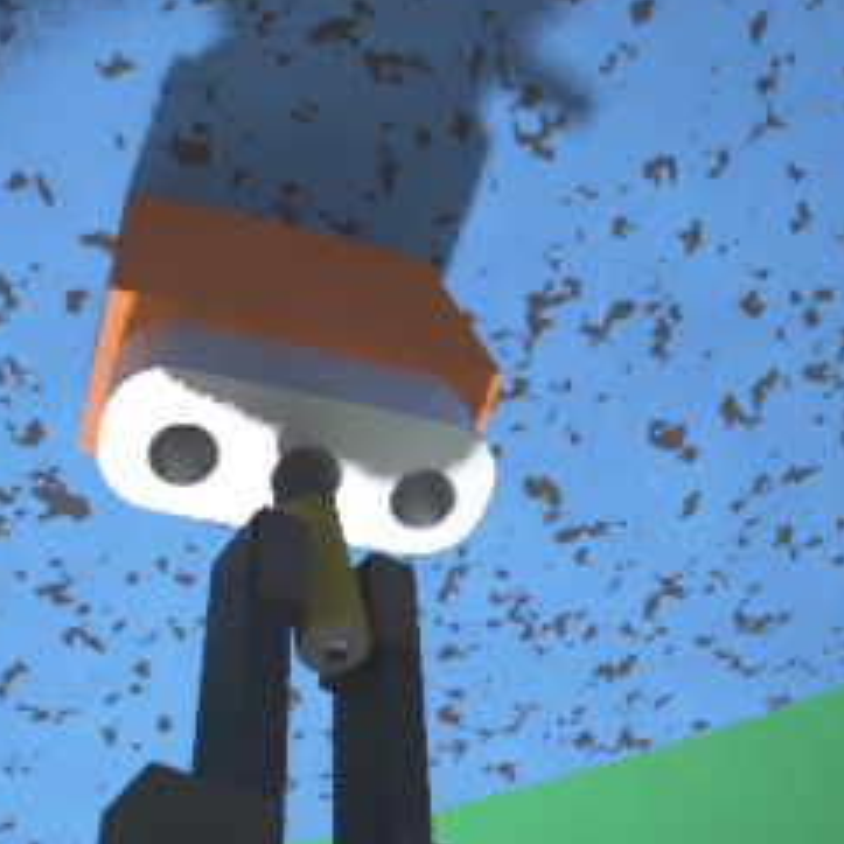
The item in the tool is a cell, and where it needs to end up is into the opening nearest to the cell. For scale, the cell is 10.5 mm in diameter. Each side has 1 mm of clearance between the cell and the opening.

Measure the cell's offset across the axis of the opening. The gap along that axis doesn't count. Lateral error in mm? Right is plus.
-1 mm
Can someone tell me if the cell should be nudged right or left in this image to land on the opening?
It should be nudged right.
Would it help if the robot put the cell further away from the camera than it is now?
Yes
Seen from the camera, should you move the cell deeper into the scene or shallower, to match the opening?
Deeper
